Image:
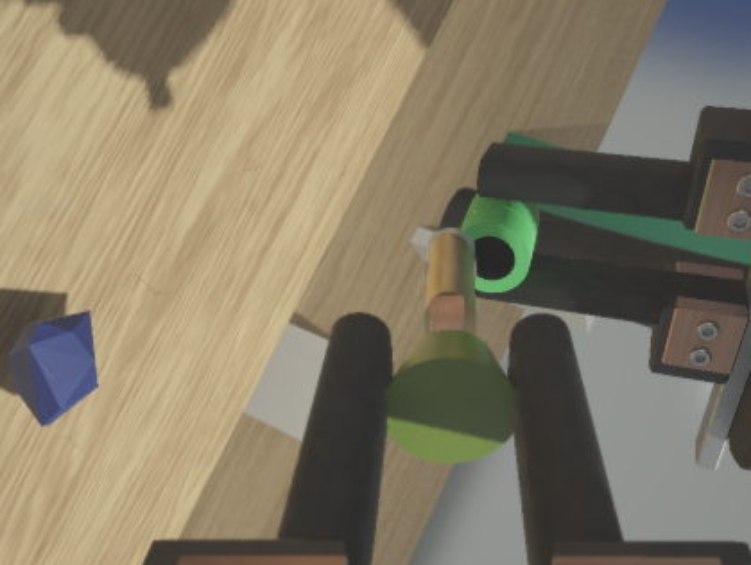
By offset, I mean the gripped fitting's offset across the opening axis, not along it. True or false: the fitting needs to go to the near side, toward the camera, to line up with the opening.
False
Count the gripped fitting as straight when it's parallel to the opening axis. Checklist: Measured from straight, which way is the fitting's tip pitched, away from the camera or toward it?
The tip is pitched 4° away from the camera.
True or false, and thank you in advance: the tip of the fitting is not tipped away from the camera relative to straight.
False
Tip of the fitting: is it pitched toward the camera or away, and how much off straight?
Away, 4°
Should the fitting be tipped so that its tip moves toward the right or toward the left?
Its tip should move toward the right.
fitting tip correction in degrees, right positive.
11
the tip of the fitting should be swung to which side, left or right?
right
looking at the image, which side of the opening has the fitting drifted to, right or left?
left
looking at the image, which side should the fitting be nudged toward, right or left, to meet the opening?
right
